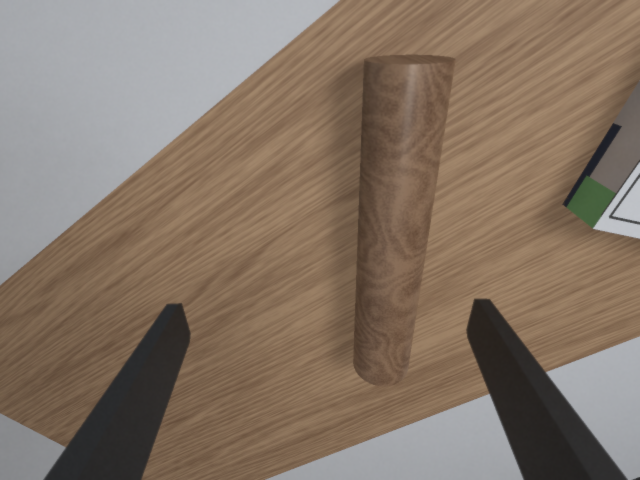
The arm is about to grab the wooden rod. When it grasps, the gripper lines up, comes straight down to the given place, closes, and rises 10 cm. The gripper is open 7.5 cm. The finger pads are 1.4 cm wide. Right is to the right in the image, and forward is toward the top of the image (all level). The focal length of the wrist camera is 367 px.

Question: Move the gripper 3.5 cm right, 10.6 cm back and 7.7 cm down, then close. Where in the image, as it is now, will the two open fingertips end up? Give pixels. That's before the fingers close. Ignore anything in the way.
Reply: [320, 359] and [446, 358]

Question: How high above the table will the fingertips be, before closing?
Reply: 1.5 cm

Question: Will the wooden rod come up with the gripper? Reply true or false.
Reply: true
